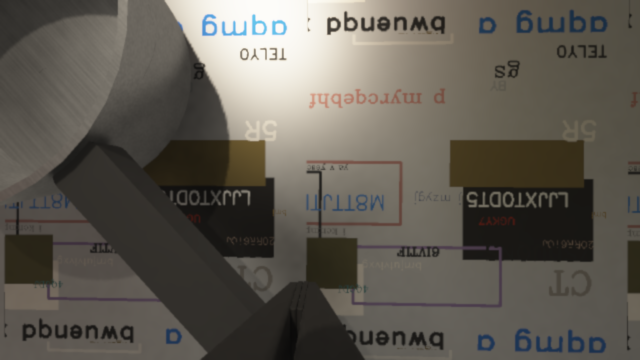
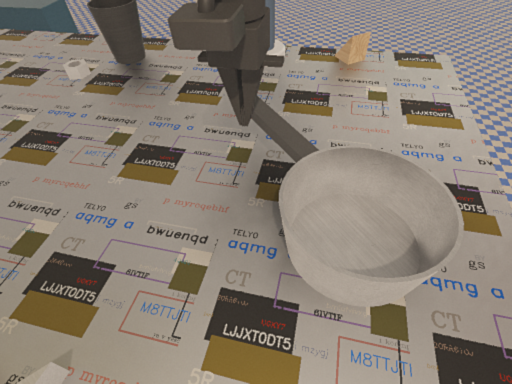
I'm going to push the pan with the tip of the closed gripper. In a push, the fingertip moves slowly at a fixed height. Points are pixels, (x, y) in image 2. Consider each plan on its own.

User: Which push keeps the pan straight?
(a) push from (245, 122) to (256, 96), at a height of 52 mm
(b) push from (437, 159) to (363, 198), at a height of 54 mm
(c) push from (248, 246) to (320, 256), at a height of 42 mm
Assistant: (b)

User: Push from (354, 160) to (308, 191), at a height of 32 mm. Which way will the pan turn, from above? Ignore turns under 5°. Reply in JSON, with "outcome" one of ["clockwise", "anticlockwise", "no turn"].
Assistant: {"outcome": "anticlockwise"}

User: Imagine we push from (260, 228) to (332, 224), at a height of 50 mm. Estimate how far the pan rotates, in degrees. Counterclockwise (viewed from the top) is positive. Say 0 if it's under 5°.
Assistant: 10

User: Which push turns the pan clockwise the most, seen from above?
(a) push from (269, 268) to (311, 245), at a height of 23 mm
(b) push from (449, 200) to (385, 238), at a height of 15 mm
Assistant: (b)

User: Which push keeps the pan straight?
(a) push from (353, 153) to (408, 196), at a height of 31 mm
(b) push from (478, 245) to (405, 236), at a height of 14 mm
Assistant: (b)
